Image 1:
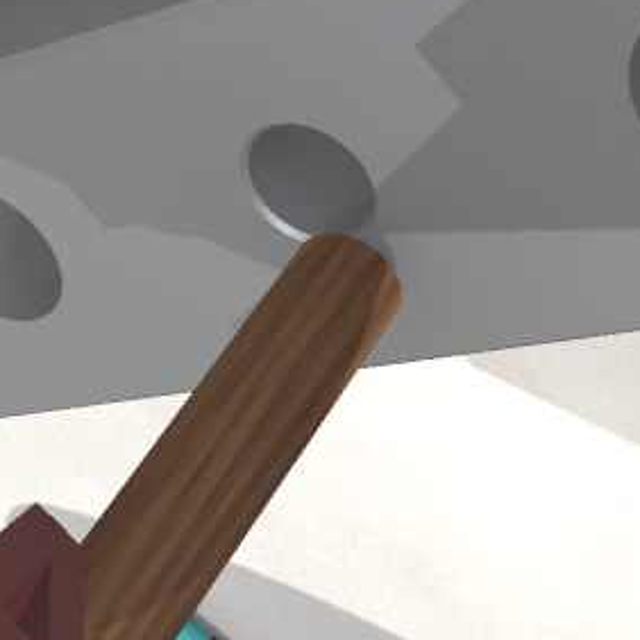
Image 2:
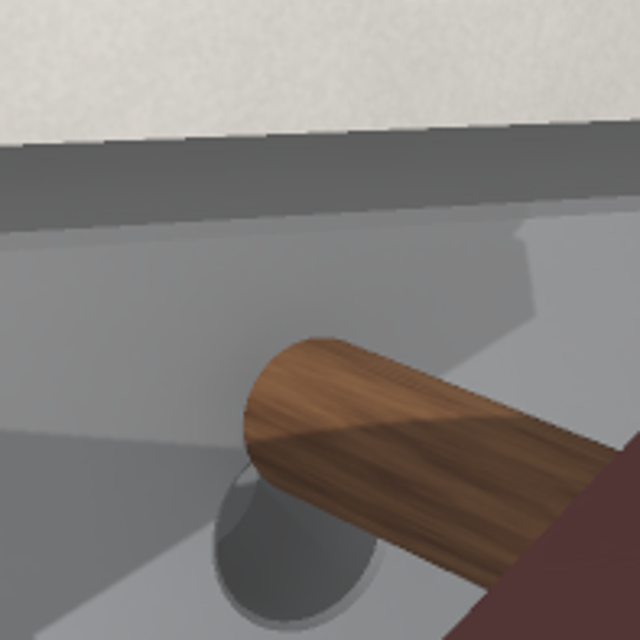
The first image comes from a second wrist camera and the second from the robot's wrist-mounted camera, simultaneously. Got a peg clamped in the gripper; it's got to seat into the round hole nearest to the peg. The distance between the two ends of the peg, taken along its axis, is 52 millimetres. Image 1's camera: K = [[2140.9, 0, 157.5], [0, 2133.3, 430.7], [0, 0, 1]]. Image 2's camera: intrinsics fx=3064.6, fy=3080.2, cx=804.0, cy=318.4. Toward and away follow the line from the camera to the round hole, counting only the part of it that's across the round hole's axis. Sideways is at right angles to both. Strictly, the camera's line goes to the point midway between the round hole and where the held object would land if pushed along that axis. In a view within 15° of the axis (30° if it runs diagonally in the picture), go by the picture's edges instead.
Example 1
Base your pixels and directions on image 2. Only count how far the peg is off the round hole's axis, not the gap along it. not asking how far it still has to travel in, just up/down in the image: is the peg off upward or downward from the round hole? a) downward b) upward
b

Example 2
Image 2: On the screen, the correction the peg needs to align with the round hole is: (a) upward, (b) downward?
(b) downward

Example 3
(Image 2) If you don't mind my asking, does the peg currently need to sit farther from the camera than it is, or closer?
farther

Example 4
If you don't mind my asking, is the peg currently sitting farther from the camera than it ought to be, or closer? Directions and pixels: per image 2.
closer
